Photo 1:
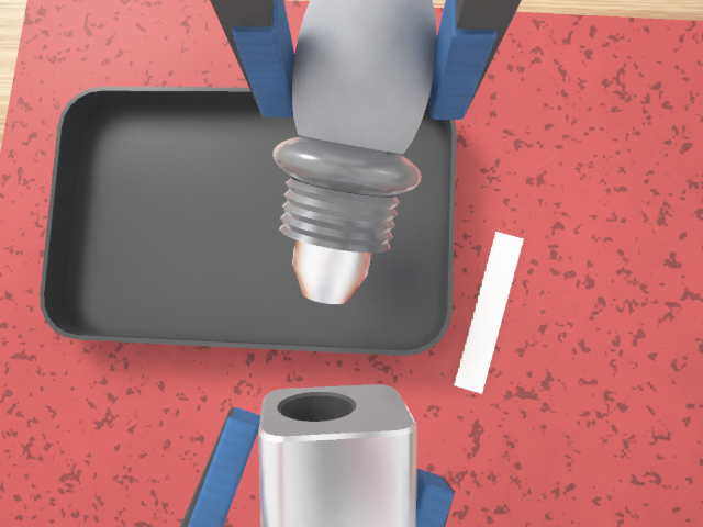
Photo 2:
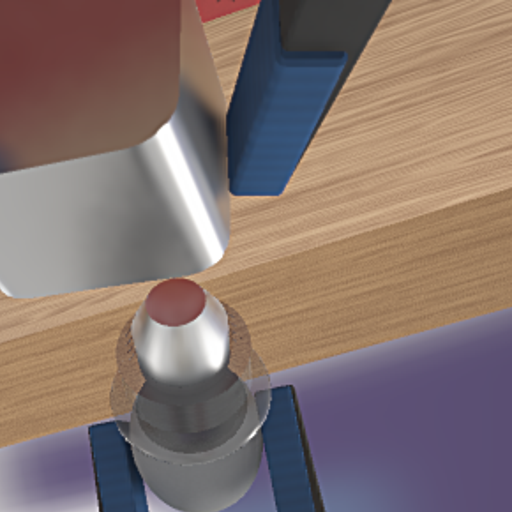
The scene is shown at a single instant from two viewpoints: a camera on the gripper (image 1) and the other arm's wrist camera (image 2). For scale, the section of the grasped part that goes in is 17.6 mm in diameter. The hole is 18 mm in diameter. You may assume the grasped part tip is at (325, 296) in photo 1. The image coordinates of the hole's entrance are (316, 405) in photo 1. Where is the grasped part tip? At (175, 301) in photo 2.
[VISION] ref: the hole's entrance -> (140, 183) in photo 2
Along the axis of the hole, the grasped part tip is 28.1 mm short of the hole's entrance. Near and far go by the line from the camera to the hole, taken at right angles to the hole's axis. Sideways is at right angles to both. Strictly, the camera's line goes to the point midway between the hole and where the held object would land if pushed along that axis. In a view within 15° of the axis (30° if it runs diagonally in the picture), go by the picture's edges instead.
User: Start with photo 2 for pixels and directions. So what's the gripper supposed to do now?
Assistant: Swing the grasped part's tail end 12 degrees right and 3 degrees away from the camera, pivoting on its leading end. Shift the grasped part 3.6 mm right and 3.2 mm away from the camera. Then slide it straight in.
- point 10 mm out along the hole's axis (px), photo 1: (316, 366)
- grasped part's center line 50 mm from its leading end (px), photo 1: (363, 74)
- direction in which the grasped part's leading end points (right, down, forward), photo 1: [-0.17, 0.96, 0.23]
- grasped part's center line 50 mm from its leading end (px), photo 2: (196, 437)
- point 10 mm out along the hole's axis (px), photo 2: (158, 220)
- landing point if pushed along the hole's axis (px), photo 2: (126, 210)
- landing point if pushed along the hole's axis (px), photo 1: (326, 412)
